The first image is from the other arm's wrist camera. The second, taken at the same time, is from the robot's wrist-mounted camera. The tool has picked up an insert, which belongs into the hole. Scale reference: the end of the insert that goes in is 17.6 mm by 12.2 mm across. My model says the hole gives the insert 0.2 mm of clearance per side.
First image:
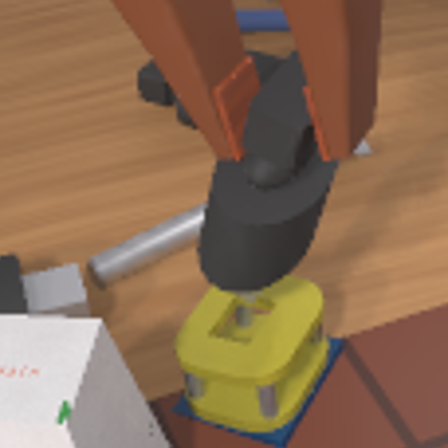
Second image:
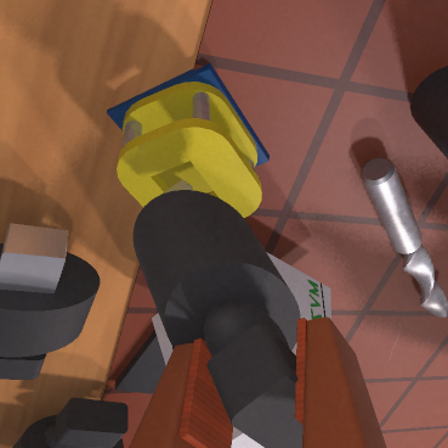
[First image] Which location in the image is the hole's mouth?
x=242, y=318

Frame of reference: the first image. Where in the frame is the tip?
x=247, y=273

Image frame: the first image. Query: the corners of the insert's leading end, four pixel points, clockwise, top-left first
x=241, y=245, x=279, y=263, x=252, y=303, x=214, y=284

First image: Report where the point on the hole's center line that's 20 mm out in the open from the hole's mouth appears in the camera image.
x=233, y=261

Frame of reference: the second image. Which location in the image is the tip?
x=180, y=210

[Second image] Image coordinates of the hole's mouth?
x=186, y=188

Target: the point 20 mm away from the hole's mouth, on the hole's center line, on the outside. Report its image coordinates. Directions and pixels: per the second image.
x=185, y=242

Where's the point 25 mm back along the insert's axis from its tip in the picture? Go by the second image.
x=212, y=273

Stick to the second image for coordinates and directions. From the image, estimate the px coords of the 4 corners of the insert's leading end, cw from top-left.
x=145, y=205, x=182, y=179, x=212, y=214, x=177, y=238

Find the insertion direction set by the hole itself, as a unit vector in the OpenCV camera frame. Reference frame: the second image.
[-0.16, -0.64, 0.75]

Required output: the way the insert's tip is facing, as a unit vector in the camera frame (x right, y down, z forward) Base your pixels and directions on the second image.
[-0.48, -0.50, 0.72]

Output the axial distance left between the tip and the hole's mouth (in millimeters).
12

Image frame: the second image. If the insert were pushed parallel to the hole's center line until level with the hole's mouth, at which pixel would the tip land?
x=180, y=177

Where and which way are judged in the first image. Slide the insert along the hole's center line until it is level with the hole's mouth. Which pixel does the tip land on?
x=252, y=308

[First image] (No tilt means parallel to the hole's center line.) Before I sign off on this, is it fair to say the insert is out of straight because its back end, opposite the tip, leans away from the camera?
No

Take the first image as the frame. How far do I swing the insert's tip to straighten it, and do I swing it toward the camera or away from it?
13°, toward the camera

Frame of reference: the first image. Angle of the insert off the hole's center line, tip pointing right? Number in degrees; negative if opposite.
-16

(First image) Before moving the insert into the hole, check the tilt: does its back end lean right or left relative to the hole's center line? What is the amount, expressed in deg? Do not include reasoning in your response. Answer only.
16° right

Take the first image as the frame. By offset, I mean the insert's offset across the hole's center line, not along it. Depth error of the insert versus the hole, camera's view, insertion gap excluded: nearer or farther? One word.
farther

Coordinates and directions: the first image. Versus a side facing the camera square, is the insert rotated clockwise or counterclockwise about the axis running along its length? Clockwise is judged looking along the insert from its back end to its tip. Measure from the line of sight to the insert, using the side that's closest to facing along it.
Clockwise

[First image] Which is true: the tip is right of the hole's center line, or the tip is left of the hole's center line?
Right

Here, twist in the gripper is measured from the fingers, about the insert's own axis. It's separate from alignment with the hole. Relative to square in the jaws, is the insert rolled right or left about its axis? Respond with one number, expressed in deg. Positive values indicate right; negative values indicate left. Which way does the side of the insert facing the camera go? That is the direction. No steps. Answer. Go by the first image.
-1

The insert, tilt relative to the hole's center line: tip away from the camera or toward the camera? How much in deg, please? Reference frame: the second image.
9° away

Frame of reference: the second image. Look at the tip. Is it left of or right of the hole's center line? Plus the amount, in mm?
2 mm left

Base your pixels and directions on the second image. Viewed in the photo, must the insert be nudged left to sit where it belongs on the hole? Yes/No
No
